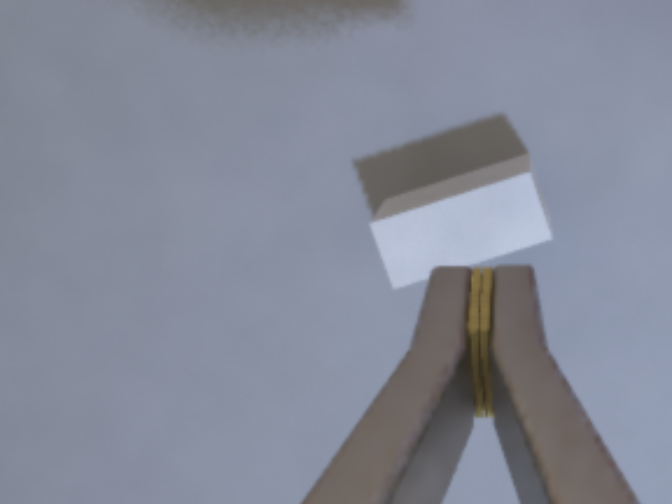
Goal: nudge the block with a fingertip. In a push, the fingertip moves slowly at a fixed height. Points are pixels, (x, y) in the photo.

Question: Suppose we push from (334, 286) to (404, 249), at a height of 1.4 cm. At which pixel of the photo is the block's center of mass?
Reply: (464, 218)

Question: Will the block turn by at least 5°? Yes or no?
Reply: No
